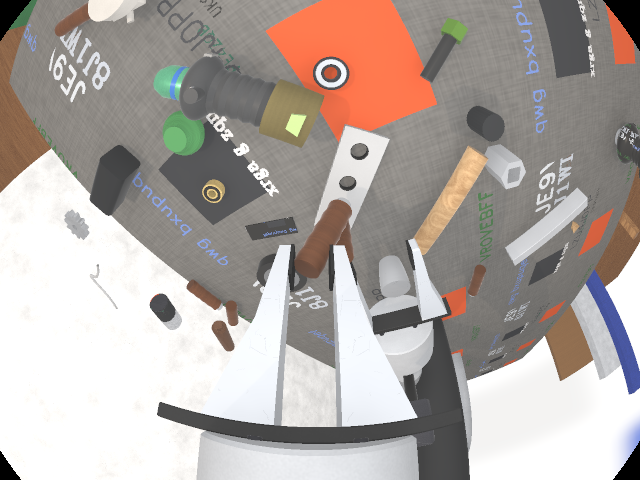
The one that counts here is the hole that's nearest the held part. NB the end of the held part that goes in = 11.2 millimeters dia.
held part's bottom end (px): (343, 203)
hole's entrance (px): (347, 183)
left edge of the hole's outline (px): (340, 184)
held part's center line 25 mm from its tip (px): (329, 228)
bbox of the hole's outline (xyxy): [340, 176, 355, 190]
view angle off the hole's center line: 30°
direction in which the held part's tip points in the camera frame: [0.41, -0.71, 0.57]
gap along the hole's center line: 22.7 mm
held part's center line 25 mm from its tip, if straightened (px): (346, 228)
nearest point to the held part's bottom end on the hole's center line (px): (351, 200)
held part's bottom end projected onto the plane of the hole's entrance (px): (340, 186)

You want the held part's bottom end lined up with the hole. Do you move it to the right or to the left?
right

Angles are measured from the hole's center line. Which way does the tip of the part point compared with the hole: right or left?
Right

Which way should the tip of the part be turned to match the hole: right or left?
Left

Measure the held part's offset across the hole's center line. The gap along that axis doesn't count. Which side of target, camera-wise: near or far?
Far.

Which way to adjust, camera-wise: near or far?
Near.

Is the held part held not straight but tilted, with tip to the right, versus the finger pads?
yes
